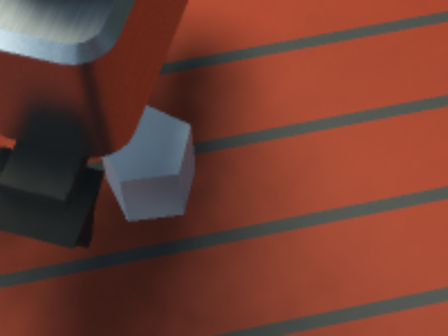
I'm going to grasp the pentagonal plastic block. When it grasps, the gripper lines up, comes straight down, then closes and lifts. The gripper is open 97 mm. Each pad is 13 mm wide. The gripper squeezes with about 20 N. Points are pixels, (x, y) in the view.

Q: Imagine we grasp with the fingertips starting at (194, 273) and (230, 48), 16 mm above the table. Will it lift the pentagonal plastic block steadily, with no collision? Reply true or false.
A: false
